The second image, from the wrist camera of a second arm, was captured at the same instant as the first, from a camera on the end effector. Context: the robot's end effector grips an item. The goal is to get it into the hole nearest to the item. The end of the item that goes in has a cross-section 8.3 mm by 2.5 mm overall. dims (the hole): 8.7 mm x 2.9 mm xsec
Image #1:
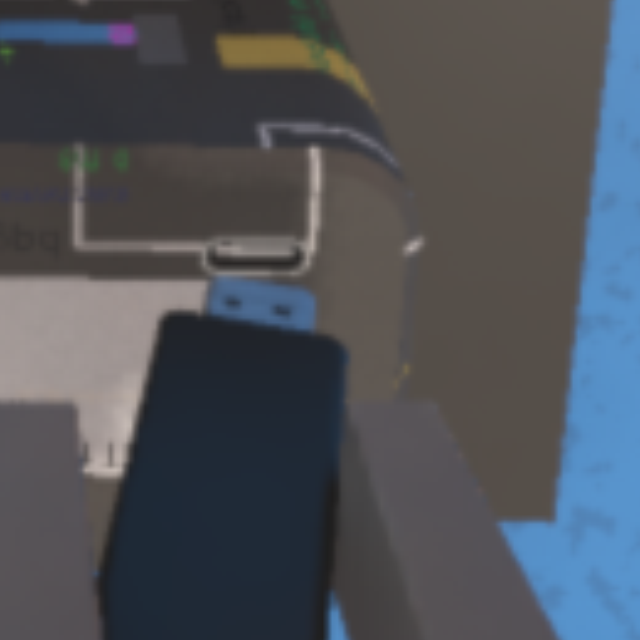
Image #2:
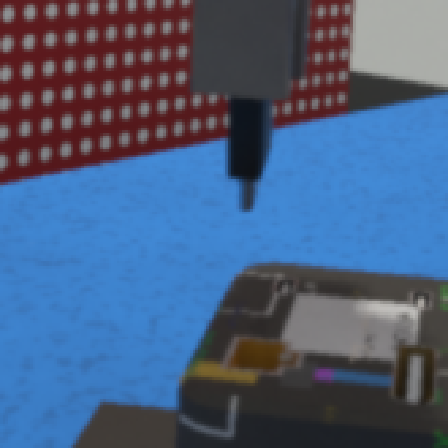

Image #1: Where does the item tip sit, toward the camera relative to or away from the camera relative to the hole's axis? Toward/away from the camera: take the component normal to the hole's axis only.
Toward

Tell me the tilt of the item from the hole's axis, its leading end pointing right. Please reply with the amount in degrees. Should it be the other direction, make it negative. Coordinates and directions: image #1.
13.8

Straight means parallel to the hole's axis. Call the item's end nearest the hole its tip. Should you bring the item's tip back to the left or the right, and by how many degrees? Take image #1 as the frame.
The left, 13.8°

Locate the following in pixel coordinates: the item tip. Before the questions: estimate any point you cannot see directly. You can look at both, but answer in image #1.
(261, 294)

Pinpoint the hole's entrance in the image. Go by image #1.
(255, 256)

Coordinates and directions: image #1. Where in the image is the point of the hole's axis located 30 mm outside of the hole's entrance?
(322, 524)

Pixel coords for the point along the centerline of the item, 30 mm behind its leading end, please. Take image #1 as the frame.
(213, 602)

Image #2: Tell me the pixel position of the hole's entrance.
(285, 285)

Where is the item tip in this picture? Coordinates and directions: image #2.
(248, 200)

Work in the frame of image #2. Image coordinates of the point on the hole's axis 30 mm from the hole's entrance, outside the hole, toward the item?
(296, 110)

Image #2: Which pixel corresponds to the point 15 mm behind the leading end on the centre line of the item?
(250, 118)

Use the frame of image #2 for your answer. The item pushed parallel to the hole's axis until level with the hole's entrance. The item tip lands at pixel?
(243, 285)

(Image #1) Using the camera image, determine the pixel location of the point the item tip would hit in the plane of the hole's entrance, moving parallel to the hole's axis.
(234, 186)
